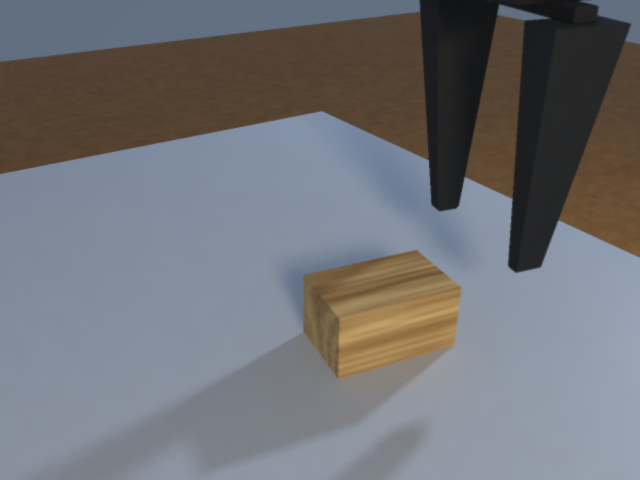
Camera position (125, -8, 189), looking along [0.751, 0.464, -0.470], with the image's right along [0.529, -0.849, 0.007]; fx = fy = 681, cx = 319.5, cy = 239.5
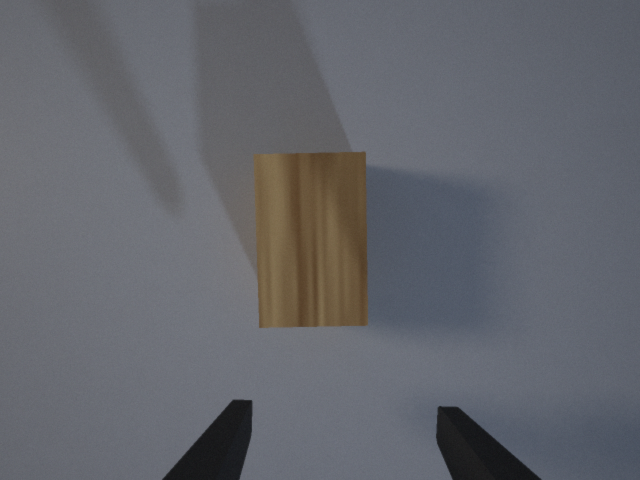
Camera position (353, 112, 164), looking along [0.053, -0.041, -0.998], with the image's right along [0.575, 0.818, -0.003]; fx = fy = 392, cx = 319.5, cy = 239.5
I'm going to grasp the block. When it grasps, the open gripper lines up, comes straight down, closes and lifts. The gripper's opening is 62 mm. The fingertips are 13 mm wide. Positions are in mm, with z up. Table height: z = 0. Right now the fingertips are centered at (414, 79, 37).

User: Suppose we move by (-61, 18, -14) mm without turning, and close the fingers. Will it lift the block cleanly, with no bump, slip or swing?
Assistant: Yes.
